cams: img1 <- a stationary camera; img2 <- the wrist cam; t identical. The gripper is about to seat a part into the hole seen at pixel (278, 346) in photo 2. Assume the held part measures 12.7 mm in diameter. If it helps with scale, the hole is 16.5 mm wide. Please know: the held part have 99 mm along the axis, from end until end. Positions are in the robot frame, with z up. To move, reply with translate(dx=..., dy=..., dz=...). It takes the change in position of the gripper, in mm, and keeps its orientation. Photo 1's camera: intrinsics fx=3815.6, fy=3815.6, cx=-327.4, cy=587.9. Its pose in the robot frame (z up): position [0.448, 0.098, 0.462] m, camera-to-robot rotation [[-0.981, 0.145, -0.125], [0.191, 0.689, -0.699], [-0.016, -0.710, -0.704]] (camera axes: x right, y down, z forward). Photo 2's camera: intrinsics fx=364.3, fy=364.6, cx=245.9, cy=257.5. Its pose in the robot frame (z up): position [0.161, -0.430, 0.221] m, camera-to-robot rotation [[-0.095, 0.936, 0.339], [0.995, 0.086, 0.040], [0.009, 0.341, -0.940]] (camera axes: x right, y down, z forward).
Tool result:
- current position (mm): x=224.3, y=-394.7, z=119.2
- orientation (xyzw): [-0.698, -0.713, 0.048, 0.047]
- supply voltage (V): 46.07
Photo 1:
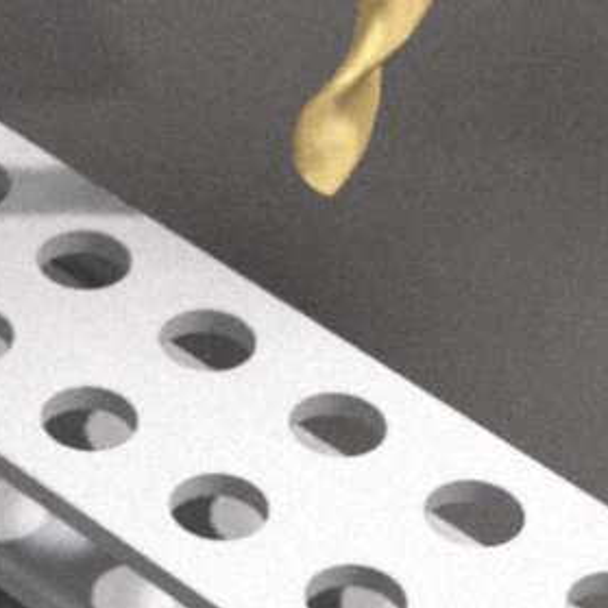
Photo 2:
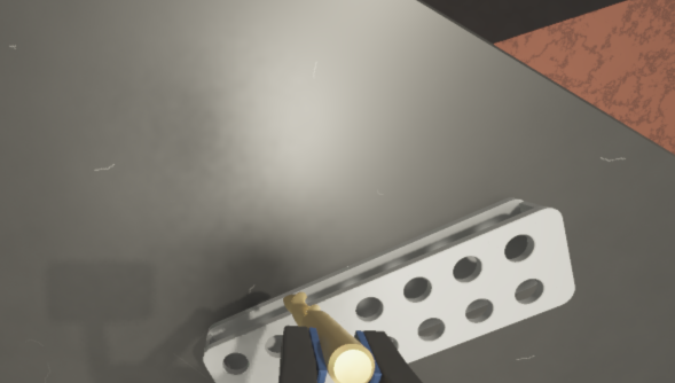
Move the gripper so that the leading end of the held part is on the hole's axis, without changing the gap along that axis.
translate(dx=39.8, dy=-2.2, dz=0.0)
